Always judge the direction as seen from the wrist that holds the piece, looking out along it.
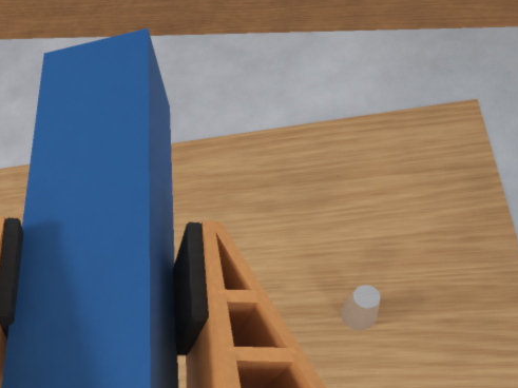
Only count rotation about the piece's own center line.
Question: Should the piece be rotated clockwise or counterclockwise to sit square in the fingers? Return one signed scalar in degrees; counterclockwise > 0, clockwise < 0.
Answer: -18

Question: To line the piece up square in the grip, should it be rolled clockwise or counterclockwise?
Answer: Clockwise
